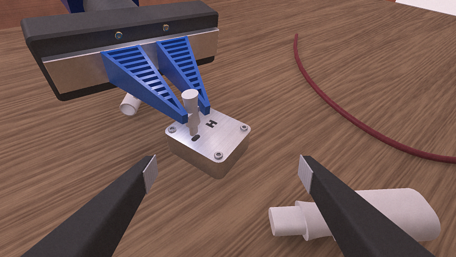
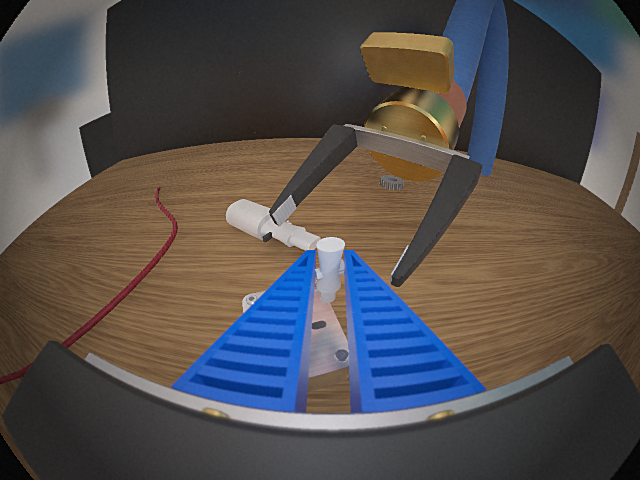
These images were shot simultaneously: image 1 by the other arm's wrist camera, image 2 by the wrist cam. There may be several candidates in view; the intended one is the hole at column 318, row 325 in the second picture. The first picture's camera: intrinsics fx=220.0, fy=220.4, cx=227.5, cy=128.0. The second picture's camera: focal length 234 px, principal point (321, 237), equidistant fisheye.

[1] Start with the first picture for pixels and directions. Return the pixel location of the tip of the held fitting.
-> (194, 133)

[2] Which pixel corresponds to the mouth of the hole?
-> (195, 137)

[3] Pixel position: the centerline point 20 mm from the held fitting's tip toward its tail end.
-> (191, 110)

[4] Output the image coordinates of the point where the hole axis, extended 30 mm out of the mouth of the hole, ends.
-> (192, 105)

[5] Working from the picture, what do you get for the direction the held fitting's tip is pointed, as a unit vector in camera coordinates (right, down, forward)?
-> [-0.03, 0.73, 0.68]

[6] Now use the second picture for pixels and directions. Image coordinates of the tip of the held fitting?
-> (327, 300)

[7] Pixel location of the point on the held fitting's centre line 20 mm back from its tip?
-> (329, 268)

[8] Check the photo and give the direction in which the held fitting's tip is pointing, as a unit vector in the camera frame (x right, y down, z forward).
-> [-0.01, 0.82, 0.58]

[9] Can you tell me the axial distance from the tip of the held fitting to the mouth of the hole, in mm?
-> 11.9

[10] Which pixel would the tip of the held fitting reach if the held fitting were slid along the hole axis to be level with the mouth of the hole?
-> (327, 315)

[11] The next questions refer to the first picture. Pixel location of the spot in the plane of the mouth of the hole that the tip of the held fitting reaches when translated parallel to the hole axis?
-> (195, 145)

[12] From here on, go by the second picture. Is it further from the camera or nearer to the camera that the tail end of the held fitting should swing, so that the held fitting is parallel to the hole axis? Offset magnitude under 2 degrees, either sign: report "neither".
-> neither

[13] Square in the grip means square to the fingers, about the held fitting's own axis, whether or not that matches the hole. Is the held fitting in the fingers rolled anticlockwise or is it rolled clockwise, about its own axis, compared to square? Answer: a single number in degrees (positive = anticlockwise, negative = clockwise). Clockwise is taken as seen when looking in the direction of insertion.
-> 19

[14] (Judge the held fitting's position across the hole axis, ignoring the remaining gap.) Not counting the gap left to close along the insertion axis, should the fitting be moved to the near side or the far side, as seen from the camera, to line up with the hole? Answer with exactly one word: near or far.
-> near

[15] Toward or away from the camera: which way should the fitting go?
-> Toward the camera

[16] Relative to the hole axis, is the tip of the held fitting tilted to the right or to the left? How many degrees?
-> 0 degrees
